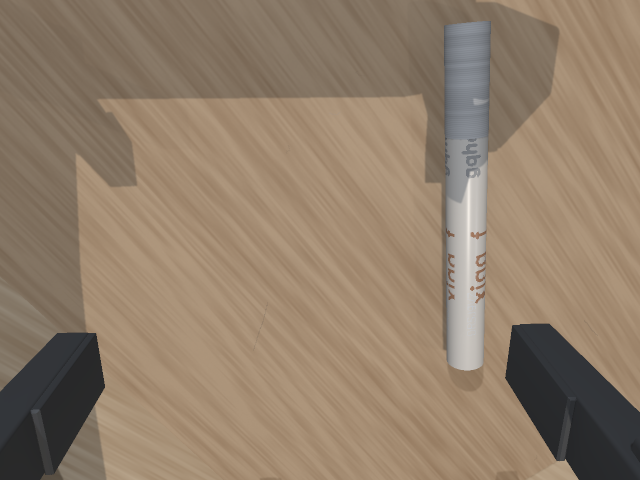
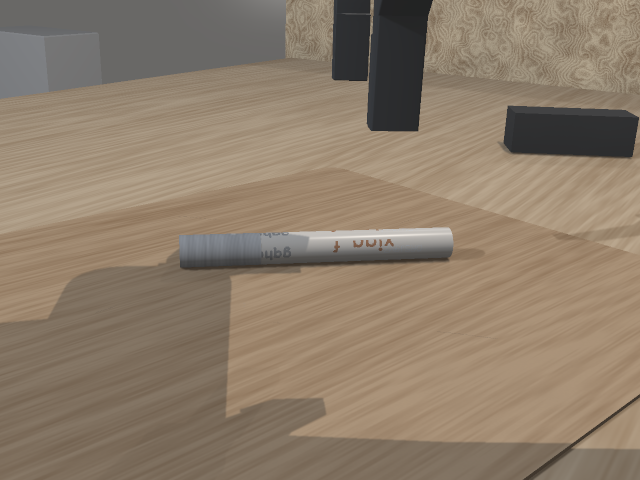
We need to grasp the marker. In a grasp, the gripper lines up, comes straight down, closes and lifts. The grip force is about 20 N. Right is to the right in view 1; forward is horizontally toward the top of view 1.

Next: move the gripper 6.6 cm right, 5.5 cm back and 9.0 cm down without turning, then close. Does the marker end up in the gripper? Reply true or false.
true
